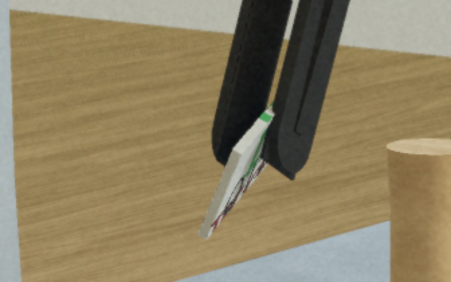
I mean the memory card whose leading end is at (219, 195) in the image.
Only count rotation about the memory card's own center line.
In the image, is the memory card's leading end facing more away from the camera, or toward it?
toward

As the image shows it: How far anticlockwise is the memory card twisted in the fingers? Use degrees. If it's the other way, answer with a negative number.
-32

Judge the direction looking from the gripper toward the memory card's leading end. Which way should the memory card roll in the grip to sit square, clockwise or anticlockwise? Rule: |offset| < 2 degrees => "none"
clockwise
